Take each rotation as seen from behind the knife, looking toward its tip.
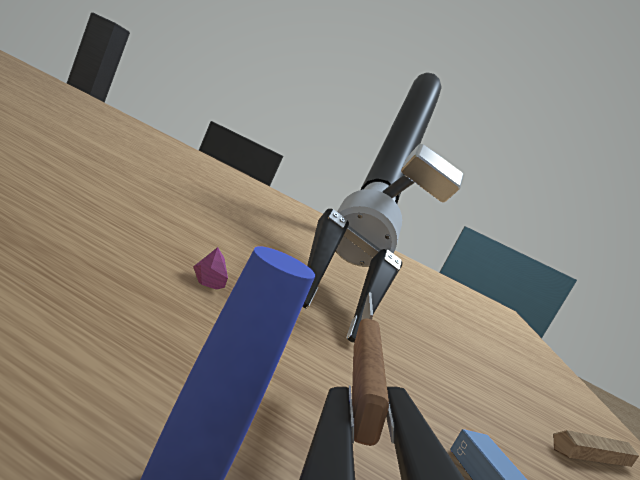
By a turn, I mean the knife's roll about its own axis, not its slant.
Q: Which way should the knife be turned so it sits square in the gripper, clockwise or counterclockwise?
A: counterclockwise
